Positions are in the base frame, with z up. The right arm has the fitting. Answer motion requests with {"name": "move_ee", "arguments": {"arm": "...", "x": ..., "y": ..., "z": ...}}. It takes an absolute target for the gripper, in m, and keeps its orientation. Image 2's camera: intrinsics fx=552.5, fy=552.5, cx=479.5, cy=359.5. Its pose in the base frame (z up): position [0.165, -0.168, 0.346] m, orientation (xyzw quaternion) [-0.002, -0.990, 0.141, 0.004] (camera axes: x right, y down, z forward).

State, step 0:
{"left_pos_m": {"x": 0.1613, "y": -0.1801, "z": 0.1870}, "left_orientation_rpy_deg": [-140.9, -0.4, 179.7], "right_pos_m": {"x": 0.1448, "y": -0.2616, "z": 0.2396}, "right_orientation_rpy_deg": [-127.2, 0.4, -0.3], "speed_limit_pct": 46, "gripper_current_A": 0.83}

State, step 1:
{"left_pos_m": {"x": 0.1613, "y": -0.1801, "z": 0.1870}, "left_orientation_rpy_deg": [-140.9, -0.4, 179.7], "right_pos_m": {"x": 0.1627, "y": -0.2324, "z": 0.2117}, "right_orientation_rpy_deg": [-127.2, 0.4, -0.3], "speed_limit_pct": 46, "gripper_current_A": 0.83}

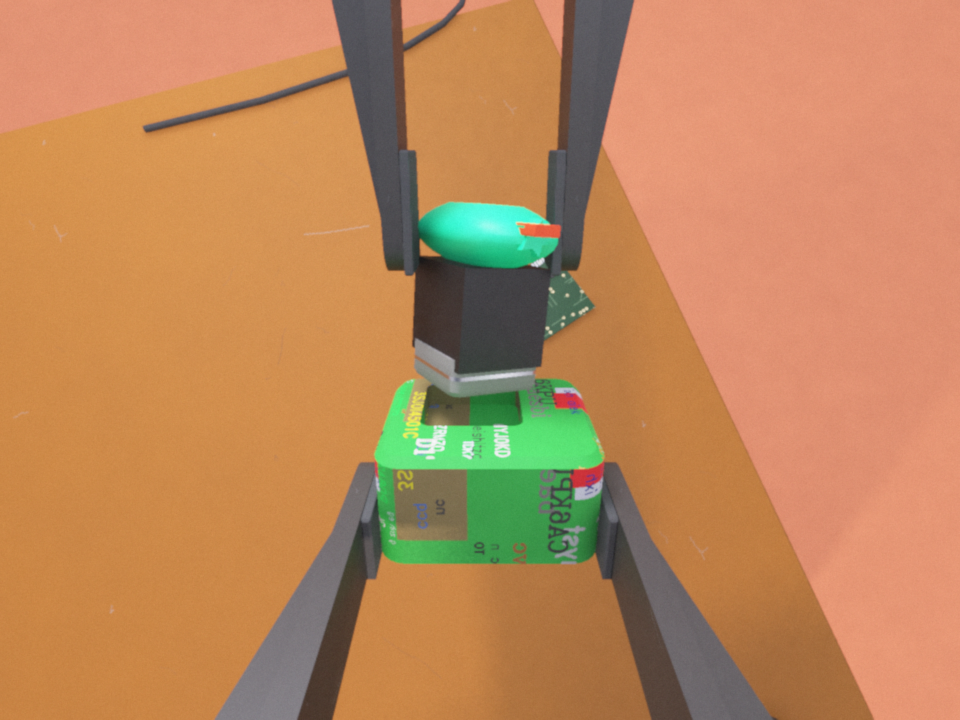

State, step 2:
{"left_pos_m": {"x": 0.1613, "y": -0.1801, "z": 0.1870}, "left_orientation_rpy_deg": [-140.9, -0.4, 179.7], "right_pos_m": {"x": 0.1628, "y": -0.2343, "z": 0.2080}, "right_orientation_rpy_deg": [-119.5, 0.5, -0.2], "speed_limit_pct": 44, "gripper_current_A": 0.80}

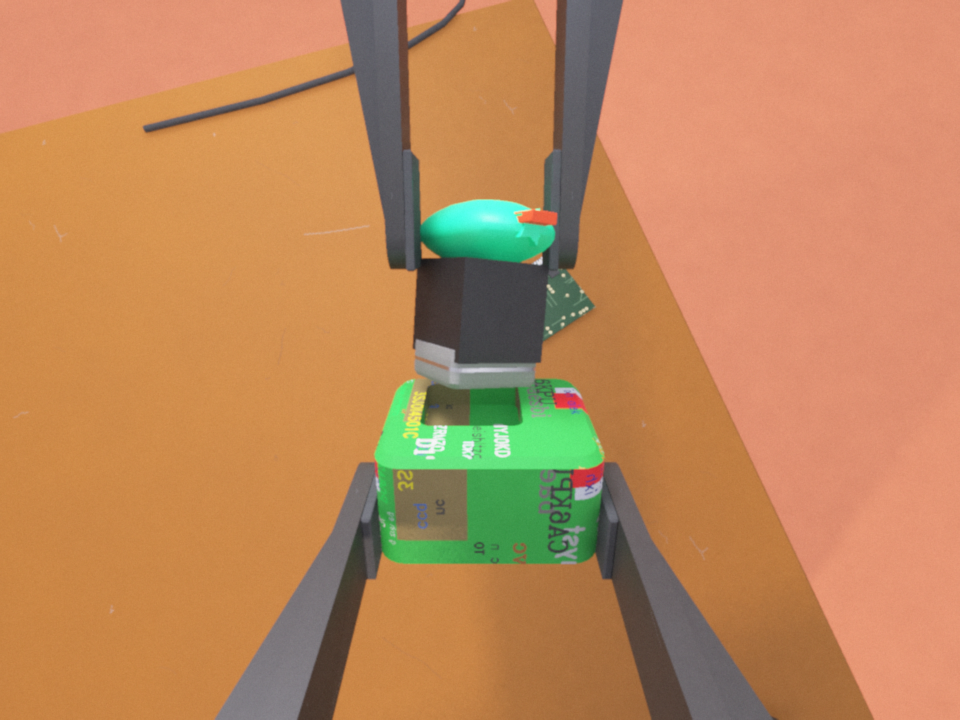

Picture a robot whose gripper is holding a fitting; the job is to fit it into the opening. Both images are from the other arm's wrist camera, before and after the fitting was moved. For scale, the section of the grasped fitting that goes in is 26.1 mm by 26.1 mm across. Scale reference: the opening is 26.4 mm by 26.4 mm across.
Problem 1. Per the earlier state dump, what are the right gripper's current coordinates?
{"x": 0.1628, "y": -0.2343, "z": 0.2080}
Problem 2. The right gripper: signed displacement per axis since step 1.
{"x": 0.0001, "y": -0.0019, "z": -0.0037}
